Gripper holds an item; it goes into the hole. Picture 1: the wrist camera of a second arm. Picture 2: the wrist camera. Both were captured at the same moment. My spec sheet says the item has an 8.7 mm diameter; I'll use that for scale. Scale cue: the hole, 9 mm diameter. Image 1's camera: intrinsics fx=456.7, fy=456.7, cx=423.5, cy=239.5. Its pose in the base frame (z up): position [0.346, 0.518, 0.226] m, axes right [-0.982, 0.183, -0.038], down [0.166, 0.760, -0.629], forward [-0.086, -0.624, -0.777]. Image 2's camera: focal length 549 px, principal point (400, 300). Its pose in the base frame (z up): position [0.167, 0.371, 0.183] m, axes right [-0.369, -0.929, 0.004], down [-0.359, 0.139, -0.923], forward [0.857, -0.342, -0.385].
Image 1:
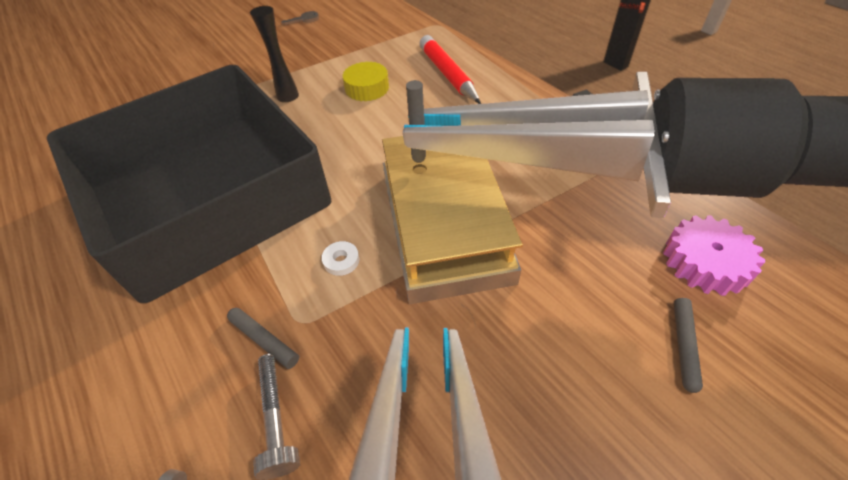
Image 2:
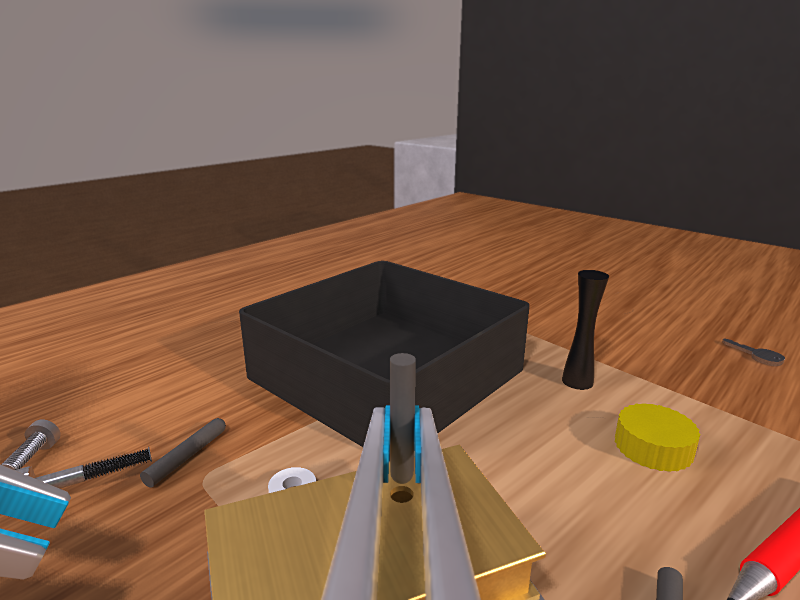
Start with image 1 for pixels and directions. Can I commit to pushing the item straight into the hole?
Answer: Yes. It's lined up and straight, so push it straight in.
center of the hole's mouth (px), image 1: (419, 168)
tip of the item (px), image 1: (418, 161)
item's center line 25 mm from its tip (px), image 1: (416, 126)
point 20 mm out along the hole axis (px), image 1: (418, 142)
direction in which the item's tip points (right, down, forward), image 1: [0.04, 0.63, 0.78]
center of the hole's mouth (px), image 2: (401, 494)
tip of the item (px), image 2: (401, 480)
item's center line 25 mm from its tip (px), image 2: (402, 424)
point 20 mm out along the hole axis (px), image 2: (402, 450)
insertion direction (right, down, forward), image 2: [0.00, 0.92, 0.38]
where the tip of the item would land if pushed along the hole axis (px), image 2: (401, 494)
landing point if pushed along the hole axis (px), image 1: (419, 168)
